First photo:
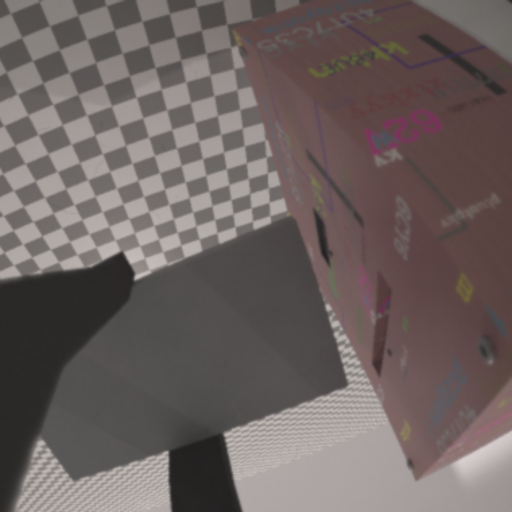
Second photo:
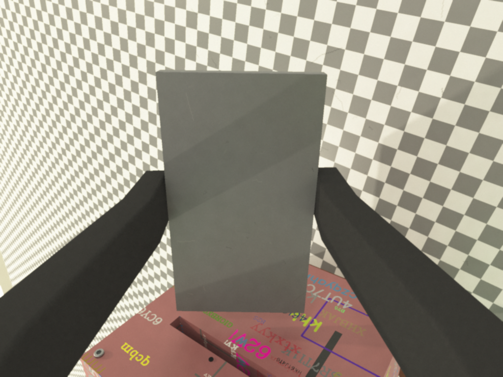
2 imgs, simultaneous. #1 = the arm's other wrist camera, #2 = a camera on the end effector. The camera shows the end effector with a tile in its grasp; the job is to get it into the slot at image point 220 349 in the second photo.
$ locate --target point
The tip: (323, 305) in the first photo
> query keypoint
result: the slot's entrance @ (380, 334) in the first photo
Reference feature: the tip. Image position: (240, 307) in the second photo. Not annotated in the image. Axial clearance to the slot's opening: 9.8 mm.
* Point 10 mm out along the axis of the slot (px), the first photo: (347, 349)
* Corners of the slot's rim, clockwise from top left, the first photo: (377, 268), (391, 290), (379, 379), (371, 363)
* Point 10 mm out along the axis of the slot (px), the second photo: (219, 332)
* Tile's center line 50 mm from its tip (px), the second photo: (241, 203)
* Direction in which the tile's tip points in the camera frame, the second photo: [-0.01, 0.91, 0.41]
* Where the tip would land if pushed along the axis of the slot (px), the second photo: (241, 324)
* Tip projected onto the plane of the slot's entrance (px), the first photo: (354, 291)
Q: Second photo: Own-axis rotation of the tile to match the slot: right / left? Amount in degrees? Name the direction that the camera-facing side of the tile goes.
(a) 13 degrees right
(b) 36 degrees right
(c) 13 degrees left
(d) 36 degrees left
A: d
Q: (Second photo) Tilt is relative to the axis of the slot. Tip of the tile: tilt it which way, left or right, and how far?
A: 2° to the right
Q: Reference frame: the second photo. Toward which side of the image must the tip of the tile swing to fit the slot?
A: Right
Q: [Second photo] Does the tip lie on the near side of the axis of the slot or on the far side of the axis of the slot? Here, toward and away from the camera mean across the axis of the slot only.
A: Far side
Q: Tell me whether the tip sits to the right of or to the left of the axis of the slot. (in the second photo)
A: Right
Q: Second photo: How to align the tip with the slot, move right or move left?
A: Left
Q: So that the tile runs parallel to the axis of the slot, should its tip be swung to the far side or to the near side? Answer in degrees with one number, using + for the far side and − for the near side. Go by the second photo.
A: 2
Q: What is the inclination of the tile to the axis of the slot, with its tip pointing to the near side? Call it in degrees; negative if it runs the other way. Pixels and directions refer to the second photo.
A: 2
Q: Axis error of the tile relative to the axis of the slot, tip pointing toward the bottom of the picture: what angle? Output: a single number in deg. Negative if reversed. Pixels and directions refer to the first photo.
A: 3
